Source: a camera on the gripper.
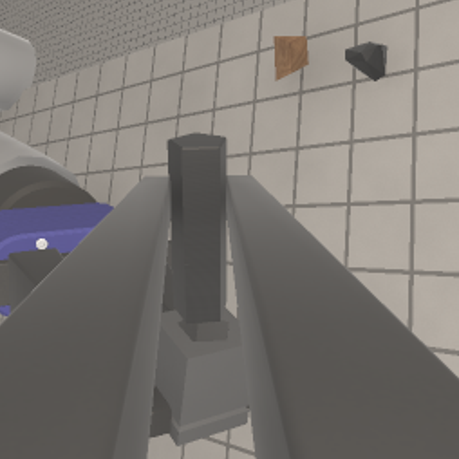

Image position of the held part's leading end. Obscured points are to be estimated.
(201, 310)
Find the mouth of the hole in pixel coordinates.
(205, 327)
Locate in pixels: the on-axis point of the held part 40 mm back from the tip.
(198, 169)
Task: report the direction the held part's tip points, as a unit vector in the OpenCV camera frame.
[0.02, 0.94, 0.35]
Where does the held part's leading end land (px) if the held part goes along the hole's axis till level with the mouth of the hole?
(198, 328)
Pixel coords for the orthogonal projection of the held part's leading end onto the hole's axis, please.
(207, 309)
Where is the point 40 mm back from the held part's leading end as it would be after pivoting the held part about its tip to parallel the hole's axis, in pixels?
(218, 168)
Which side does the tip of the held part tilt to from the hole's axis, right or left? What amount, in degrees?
Right, 7 degrees
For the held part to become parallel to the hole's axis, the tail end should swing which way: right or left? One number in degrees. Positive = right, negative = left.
7
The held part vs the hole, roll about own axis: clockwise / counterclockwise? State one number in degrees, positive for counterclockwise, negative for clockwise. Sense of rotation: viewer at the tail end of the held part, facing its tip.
-5
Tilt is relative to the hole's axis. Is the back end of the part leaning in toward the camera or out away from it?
toward
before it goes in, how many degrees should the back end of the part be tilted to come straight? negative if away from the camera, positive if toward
-3°
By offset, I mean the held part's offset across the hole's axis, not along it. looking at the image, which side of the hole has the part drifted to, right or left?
left
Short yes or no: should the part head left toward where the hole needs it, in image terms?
No
